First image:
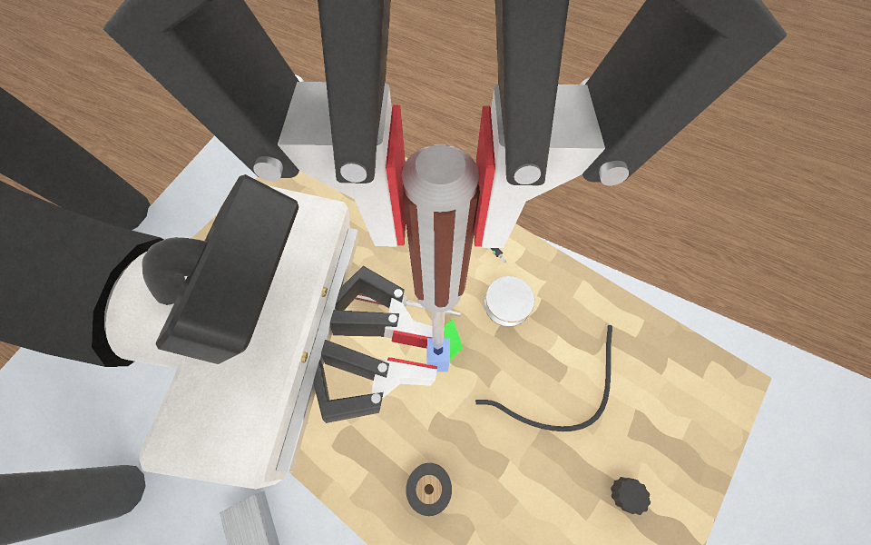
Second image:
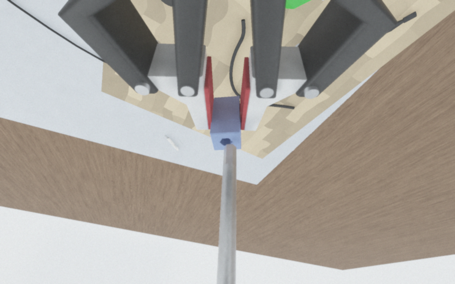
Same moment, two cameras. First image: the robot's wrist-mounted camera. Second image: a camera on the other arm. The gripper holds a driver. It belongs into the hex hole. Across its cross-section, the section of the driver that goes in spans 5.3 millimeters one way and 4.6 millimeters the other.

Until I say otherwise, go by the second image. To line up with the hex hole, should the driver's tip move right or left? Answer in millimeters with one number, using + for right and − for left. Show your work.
Tip at (230, 147), hex hole at (226, 142)
Gap along the axis ≈ 2.9 mm
Pushed straight in, it lands at (230, 141)
Its miss has a component of 4.3 px right
Scale that way ≈ 2.33 px/mm
Offset = 4.3 / 2.33 = 1.8 mm
Answer: -1.8
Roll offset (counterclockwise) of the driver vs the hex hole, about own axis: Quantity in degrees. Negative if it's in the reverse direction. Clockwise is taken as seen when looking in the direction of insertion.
0
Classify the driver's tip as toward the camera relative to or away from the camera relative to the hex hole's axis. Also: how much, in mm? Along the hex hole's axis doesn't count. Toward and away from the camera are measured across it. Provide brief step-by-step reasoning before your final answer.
The second image: tip at (230, 147), hex hole at (226, 142)
The first image: tip at (437, 344), hex hole at (438, 349)
Let g be the gap along the axis, d the offset away from the second image's camera, and s the offset to the right in the second image
s ≈ 1.9 mm
In the second image it looks 1.9 mm out along the axis: 0.77 g + 0.64 d - 0.01 s = 1.9
In the first image it looks -0.3 mm across the axis (right is positive): 0.99 d + 0.13 s = -0.3
Solving: g = 3.0 mm, d = -0.6 mm
Answer: toward, 0.6 mm
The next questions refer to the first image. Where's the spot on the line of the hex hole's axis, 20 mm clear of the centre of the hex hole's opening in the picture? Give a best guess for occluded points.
(438, 338)
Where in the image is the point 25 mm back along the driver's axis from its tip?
(438, 329)
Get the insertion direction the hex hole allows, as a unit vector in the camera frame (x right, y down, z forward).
[0.00, 0.44, 0.90]
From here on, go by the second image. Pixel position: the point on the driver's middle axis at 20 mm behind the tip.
(228, 190)
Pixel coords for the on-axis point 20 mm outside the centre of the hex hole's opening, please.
(224, 183)
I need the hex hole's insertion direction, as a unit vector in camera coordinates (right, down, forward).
[0.03, -0.77, 0.64]
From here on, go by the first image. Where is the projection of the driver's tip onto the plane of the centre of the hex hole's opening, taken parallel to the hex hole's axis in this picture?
(437, 346)
